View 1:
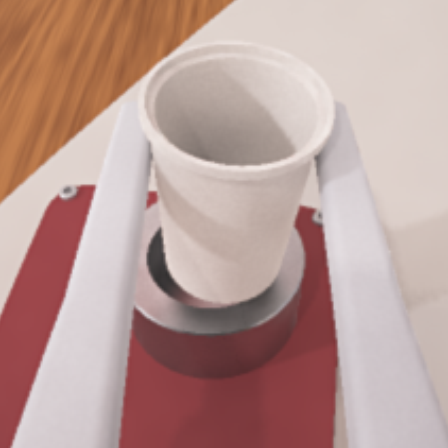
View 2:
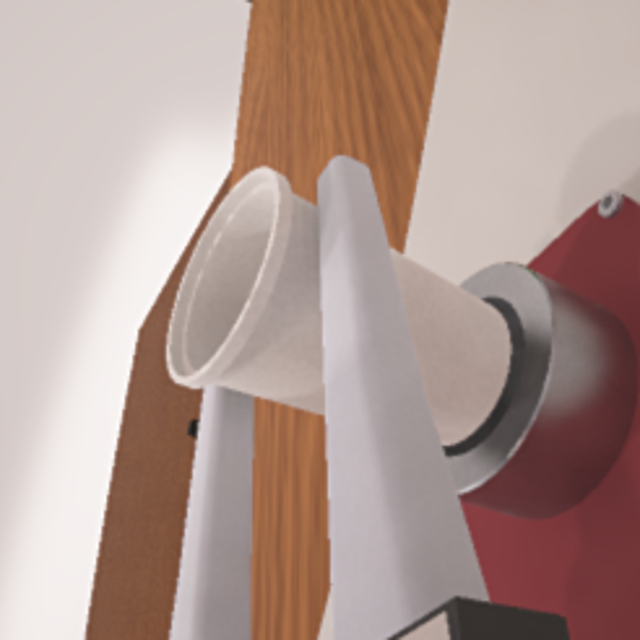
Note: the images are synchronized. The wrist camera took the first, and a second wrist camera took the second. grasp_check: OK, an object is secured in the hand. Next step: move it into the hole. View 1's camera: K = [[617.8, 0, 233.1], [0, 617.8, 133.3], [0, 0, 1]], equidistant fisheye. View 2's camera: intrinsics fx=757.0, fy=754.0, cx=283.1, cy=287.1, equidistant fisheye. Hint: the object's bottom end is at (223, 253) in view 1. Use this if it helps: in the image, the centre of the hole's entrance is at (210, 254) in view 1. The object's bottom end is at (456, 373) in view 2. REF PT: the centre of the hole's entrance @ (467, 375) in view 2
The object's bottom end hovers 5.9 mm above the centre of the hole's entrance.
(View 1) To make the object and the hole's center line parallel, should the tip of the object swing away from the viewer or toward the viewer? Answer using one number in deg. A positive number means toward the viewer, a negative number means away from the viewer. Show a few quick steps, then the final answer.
If it were straight, the object would be seen about 38° from end-on
It's seen about 35° from end-on
Its tail end leans 38 - 35 = 3° toward the viewer, so its tip points away from the viewer
=> 3
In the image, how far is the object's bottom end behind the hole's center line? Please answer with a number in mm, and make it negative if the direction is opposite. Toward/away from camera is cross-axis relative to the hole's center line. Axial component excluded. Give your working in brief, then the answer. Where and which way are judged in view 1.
View 1: tip at (223, 253), hole at (210, 254)
View 2: tip at (456, 373), hole at (467, 375)
Let g be the gap along the axis, d the offset away from view 1's camera, and s the offset to the right in view 1
s ≈ 2.9 mm
In view 1 it looks 0.0 mm out along the axis: 0.61 g + 0.79 d - 0.01 s = 0.0
In view 2 it looks 2.0 mm out along the axis: 0.83 g + 0.45 d - 0.32 s = 2.0
Solving: g = 6.0 mm, d = -4.6 mm
=> -4.6
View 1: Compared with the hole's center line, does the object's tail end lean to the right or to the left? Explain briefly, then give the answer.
Tip at (223, 253)
30 mm back along its center line: (231, 159)
If it were straight, that would be at (221, 153)
The difference has a component of 9.7 px to the right
At about 5.43 px/mm, that's 9.7 / 5.43 = 1.8 mm
Its tail end leans asin(1.8 / 30) = 3° that way, so its tip points to the left
=> Right
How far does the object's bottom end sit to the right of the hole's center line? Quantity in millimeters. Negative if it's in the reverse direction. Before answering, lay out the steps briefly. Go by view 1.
Tip at (223, 253), hole at (210, 254)
Gap along the axis ≈ 5.9 mm
Pushed straight in, it lands at (223, 269)
Its miss has a component of 12.6 px to the right
Scale that way ≈ 4.37 px/mm
Offset = 12.6 / 4.37 = 2.9 mm
=> 2.9
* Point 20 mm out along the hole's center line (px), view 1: (208, 195)
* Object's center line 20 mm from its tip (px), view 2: (360, 333)
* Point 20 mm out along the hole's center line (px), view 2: (373, 338)
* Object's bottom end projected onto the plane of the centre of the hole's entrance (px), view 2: (483, 383)
